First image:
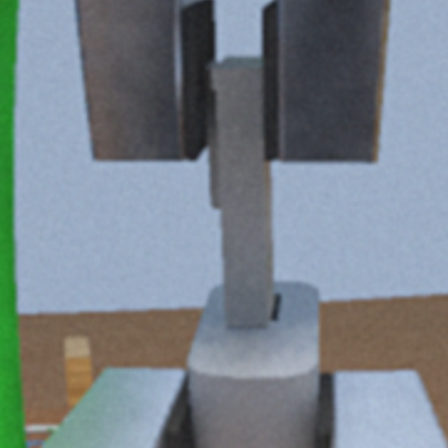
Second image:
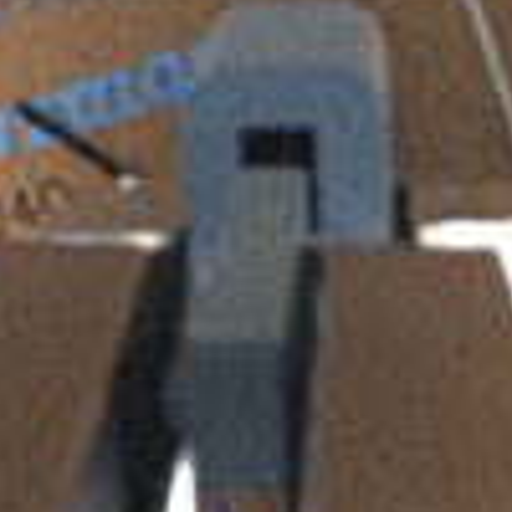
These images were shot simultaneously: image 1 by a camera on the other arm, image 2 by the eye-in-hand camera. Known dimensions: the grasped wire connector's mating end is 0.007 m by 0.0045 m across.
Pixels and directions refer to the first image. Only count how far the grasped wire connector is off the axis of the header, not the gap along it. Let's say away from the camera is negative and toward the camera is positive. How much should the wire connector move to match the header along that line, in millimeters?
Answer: -2.5 mm

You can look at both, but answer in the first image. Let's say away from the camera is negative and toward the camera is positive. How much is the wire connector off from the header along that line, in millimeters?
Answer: +2.5 mm

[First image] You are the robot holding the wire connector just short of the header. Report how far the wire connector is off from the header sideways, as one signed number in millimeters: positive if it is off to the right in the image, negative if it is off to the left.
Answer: -0.8 mm
